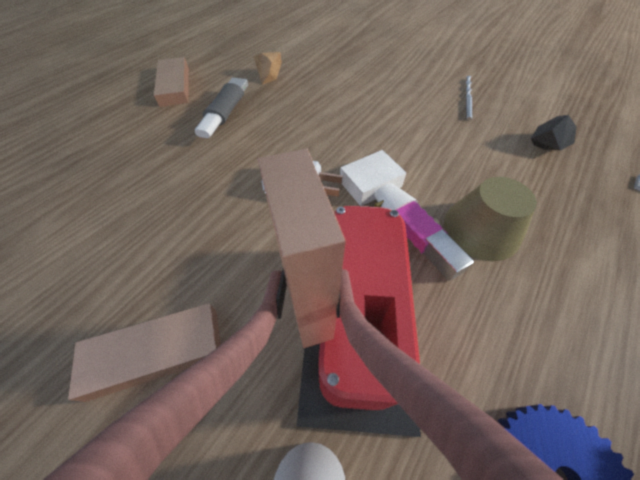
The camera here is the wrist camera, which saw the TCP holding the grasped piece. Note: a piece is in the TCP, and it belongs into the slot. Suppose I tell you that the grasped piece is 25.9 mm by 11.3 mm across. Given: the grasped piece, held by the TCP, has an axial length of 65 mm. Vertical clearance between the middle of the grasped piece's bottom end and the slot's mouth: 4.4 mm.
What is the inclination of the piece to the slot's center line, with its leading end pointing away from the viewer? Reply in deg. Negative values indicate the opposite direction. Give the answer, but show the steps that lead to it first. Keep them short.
If it were straight, the piece would be seen about 20° from end-on
It's seen about 20° from end-on
Its top leans 20 - 20 = 0°
So: 0
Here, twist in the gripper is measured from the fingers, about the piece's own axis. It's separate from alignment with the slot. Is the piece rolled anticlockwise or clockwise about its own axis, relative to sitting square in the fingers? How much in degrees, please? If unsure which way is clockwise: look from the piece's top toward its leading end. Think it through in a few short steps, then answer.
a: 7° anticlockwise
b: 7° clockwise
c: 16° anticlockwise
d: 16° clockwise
Across its leading end, its midline runs from [294, 314] to [323, 306]
Square in the fingers, that would run from [294, 310] to [323, 309]
So it's rolled about 16° anticlockwise
So: c
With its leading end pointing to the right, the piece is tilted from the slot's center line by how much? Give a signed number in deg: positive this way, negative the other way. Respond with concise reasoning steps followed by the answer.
Leading end at [309, 310]
50 mm back along its center line: [301, 237]
If it were straight, that would be at [301, 237]
The difference has a component of 0.0 px to the right
At about 4.1 px/mm, that's 0.0 / 4.1 = 0.0 mm
Its top leans asin(0.0 / 50) = 0° that way
So: 0
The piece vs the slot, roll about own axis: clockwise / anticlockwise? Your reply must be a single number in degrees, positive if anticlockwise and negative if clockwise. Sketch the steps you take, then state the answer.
Across its leading end, its midline runs from [294, 314] to [323, 306]
Matched to the slot, that would run from [294, 309] to [323, 311]
So it's rolled about 21° anticlockwise
So: 21
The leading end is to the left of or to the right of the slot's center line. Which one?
Left
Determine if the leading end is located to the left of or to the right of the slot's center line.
Left
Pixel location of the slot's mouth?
[380, 329]
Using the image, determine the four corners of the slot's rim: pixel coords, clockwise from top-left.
[364, 294], [394, 296], [400, 368], [364, 365]
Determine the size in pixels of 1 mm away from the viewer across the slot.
2.6
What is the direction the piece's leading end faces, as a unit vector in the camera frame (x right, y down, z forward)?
[0.01, 0.55, 0.84]
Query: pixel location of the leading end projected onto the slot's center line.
[382, 325]
